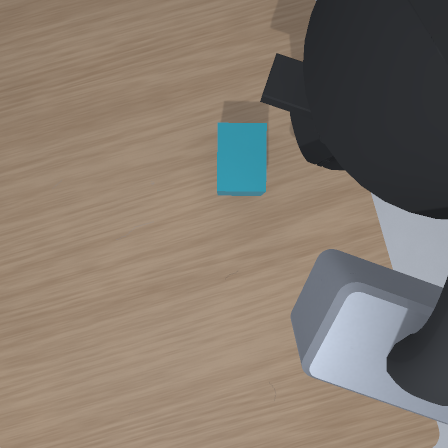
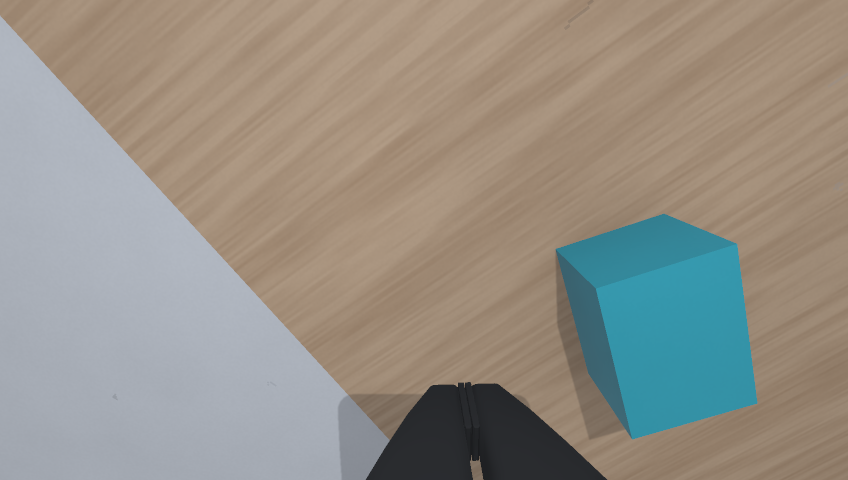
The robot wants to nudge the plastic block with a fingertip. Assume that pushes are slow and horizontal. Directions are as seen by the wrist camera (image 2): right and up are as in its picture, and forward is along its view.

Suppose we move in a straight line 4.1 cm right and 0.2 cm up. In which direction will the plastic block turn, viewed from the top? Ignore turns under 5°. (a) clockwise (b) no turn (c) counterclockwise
c

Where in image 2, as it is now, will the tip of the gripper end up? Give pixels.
(643, 389)

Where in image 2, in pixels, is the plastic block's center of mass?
(648, 320)

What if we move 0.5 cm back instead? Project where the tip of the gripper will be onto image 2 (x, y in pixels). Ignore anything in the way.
(466, 405)
